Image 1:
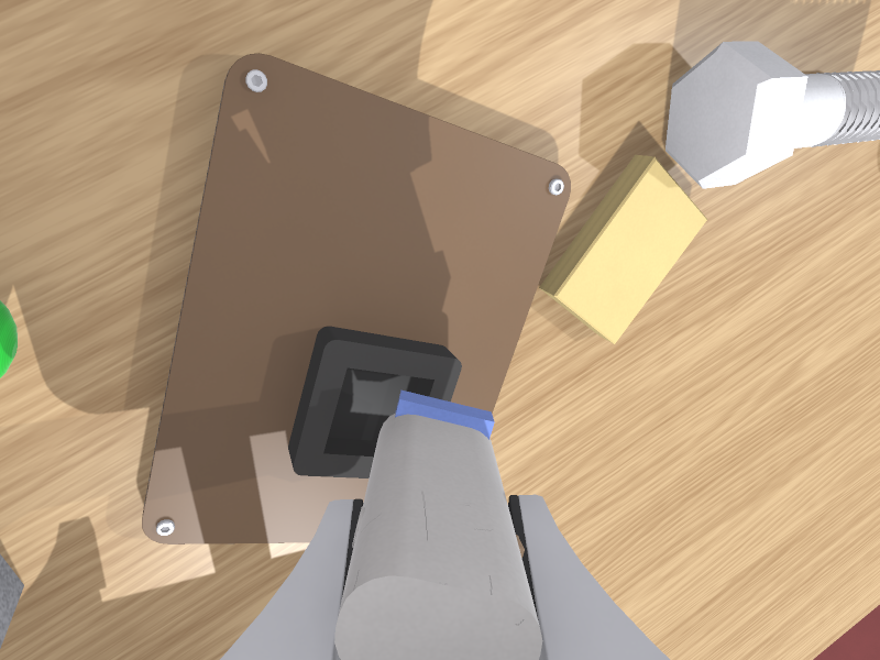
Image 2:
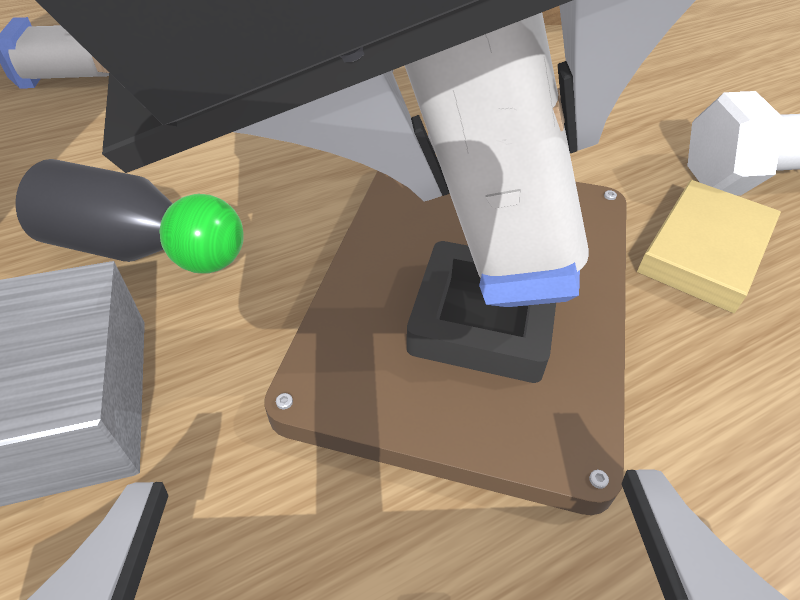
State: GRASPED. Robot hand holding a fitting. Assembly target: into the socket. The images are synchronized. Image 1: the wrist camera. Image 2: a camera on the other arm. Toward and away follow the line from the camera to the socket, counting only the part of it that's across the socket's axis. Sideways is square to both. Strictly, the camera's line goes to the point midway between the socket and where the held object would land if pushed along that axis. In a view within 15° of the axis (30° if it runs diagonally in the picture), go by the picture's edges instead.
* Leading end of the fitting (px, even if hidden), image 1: [434, 434]
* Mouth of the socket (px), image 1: [379, 416]
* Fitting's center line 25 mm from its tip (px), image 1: [435, 485]
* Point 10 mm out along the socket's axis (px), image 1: [391, 436]
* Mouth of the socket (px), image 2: [487, 295]
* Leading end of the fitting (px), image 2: [538, 284]
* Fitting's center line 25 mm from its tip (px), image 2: [516, 203]
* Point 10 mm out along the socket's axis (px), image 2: [492, 269]
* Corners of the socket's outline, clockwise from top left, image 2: [453, 258], [535, 274], [525, 337], [435, 318]
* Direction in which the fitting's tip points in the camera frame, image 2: [0.35, 0.72, 0.60]
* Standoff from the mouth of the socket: 0.76 cm
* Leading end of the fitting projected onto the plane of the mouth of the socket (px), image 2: [533, 304]
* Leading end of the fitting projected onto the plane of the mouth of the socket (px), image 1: [424, 419]
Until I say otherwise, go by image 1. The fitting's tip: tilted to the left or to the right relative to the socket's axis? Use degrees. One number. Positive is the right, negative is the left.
14
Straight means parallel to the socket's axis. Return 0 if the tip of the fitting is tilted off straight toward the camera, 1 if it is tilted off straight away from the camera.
1
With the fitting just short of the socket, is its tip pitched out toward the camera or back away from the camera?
Back away from the camera
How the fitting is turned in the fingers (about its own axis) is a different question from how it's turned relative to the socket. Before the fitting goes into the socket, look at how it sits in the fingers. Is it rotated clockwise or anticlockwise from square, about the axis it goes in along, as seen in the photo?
It's rotated clockwise from square.
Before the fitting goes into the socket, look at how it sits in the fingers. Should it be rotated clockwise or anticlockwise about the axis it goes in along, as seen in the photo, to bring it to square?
It should be rotated anticlockwise.
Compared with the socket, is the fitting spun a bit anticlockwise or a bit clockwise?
anticlockwise
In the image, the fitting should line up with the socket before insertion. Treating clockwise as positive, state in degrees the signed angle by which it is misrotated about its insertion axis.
-2°
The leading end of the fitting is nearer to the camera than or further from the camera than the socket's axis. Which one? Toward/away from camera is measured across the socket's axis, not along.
Further
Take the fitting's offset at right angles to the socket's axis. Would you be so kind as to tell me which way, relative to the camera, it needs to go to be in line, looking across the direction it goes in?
Toward the camera
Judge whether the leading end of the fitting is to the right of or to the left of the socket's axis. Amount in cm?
0.88 cm right
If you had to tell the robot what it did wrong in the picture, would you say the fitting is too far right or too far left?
I'd say it's too far right.
